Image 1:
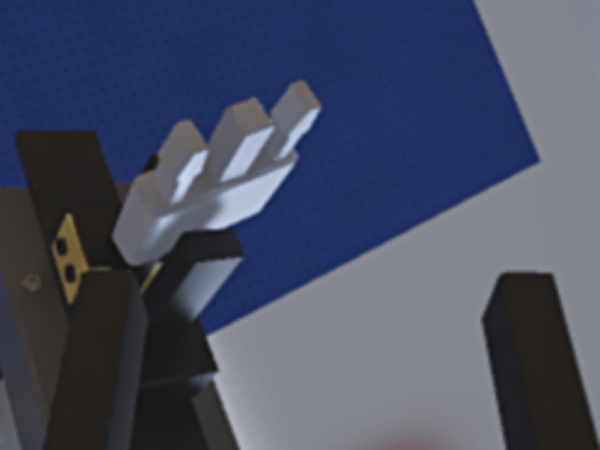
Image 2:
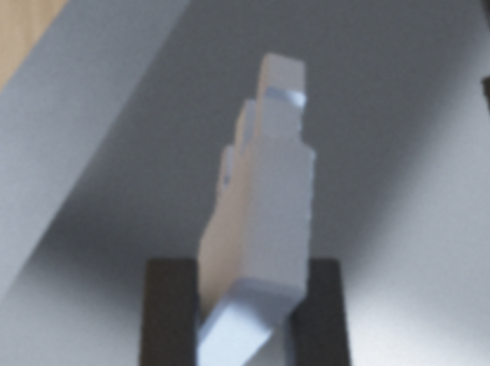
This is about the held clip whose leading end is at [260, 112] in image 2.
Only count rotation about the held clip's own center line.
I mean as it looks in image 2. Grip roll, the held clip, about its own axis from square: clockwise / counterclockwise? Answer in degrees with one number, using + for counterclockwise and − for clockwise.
-13.5
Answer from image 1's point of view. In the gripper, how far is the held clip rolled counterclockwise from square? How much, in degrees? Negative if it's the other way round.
13.5
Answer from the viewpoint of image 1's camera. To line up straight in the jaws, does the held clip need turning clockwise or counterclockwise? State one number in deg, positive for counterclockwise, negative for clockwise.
-13.5
